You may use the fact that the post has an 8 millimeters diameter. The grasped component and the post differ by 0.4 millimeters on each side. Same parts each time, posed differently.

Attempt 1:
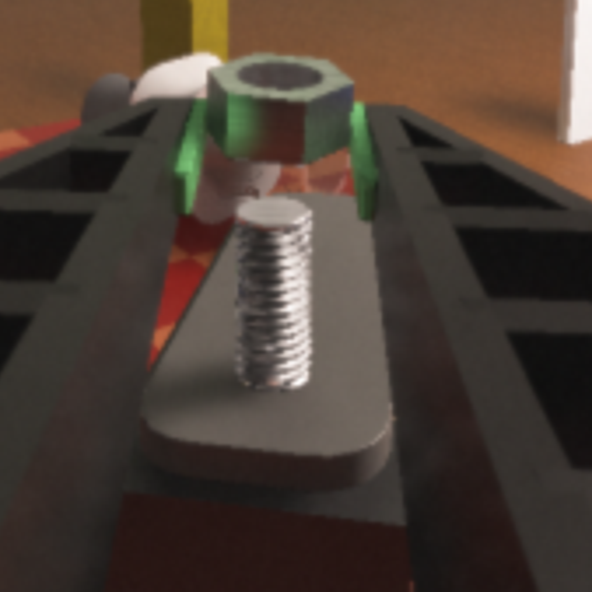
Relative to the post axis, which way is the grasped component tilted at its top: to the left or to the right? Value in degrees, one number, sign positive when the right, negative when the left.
2

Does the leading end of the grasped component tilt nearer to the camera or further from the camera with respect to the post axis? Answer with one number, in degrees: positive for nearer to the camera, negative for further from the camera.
-4
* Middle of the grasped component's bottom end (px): (277, 139)

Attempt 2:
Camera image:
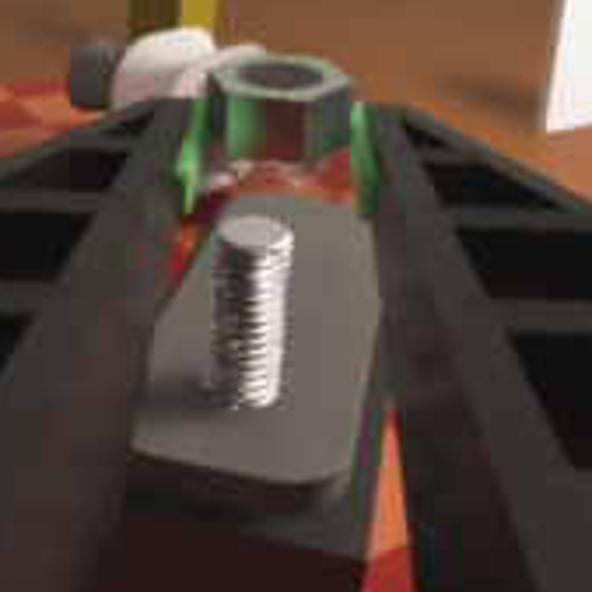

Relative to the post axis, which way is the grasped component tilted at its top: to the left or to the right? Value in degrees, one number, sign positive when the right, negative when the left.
-3

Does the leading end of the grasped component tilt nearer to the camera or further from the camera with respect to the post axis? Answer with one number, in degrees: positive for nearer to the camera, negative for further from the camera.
-2
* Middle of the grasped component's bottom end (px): (277, 139)

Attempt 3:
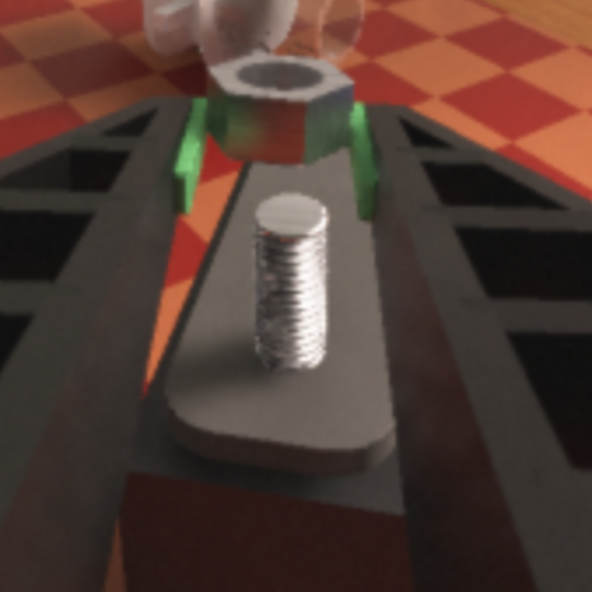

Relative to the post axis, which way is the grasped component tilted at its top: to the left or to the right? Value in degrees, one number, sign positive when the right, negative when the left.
2

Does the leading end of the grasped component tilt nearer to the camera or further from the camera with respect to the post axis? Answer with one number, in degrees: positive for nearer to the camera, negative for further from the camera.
9
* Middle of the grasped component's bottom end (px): (277, 139)
